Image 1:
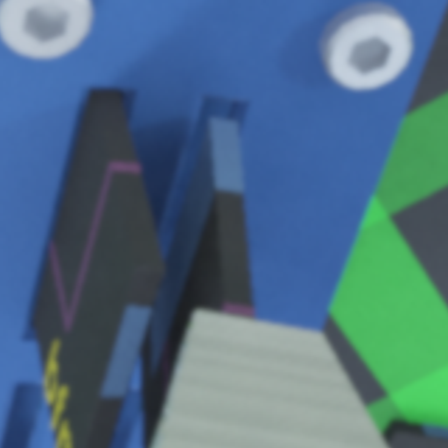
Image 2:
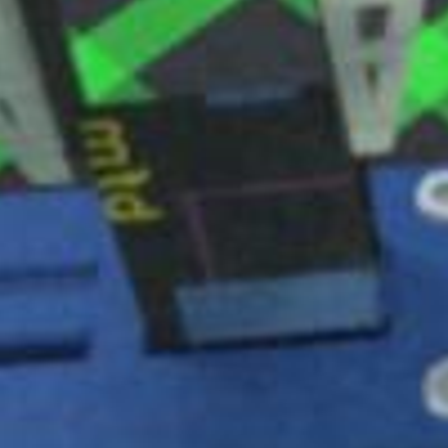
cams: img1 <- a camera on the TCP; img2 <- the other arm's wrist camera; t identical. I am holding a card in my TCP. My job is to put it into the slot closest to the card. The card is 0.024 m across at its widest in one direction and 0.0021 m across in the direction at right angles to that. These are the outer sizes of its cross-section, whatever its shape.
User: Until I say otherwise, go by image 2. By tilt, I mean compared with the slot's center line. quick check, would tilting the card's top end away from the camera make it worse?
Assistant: yes

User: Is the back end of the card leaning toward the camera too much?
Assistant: No
